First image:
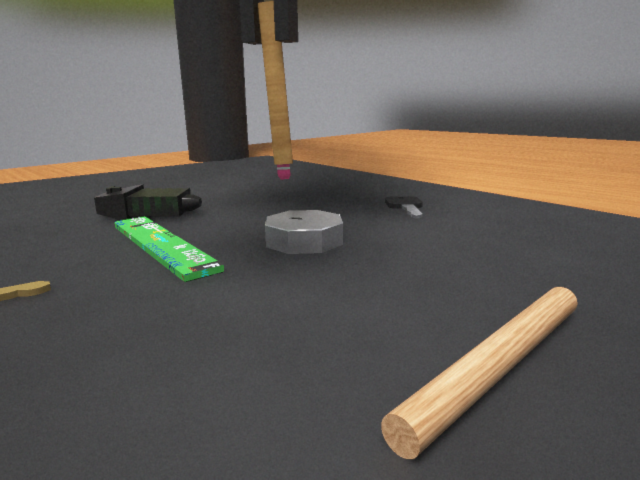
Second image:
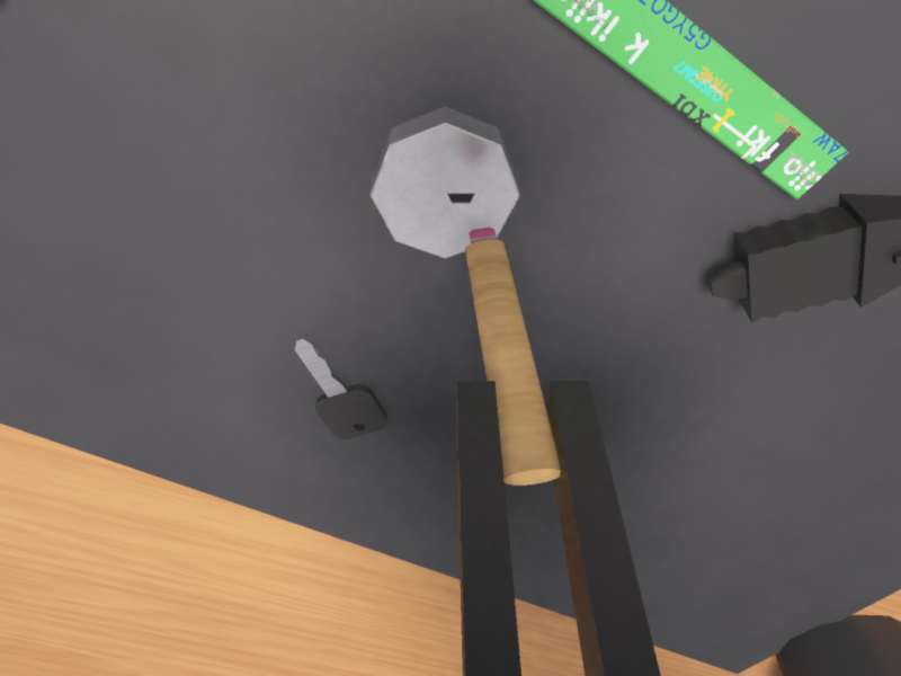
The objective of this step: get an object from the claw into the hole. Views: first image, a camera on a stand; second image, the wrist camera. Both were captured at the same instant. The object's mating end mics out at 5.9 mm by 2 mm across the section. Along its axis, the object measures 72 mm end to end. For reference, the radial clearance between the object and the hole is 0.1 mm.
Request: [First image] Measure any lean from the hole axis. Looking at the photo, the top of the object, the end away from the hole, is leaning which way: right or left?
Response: left
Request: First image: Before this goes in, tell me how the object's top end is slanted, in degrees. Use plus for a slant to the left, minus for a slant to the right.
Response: +3°
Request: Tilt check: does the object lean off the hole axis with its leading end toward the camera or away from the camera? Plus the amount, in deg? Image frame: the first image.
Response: 0 degrees
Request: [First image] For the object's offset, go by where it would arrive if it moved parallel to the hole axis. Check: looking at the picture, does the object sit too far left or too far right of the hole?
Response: Too far left
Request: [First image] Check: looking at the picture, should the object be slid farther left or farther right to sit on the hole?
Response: Farther right
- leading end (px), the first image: (285, 178)
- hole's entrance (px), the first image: (296, 218)
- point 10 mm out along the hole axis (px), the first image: (295, 197)
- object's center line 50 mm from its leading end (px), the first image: (273, 60)
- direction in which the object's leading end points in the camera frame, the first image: [0.07, 0.95, 0.30]
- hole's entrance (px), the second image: (461, 198)
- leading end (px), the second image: (481, 230)
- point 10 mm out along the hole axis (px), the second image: (462, 218)
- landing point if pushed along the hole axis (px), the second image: (477, 192)
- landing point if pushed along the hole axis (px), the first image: (286, 218)
